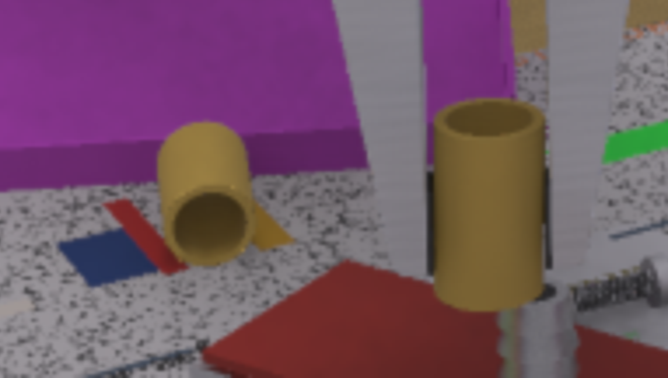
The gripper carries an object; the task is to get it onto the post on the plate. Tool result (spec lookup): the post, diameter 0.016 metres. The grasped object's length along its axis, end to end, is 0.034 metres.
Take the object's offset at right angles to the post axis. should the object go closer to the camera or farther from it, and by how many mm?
farther from the camera, 14 mm
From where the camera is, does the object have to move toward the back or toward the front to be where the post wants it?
back
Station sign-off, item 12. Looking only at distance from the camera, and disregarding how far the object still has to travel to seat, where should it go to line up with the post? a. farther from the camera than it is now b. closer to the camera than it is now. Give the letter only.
a
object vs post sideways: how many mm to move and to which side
9 mm, right
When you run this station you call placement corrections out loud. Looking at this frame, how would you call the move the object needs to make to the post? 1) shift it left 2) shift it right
2
